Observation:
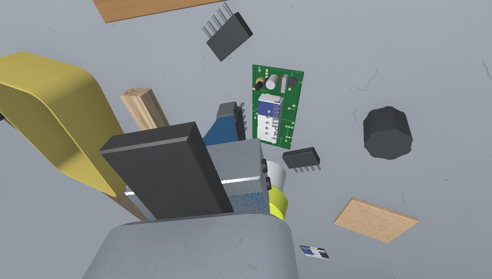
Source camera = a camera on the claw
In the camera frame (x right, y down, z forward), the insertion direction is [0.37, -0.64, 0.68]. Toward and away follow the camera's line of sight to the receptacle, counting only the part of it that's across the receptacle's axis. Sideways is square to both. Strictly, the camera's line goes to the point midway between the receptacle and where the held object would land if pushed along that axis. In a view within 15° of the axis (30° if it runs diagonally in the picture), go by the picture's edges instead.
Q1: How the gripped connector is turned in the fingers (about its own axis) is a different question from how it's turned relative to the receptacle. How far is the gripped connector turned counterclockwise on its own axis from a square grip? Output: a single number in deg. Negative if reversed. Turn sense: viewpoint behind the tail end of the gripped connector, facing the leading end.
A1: -9
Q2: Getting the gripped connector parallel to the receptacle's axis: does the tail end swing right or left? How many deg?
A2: 1° right
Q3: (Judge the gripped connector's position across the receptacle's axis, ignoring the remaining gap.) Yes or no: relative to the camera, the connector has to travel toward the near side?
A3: No
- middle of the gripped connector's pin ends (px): (244, 116)
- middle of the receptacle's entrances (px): (267, 123)
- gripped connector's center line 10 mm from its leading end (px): (238, 125)
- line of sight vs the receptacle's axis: 41°
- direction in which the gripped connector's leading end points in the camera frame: [0.40, -0.66, 0.64]
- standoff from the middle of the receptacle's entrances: 8.8 mm
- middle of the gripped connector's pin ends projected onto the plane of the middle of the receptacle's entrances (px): (249, 109)
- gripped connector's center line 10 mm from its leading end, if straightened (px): (238, 124)
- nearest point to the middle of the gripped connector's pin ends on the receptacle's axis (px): (263, 130)
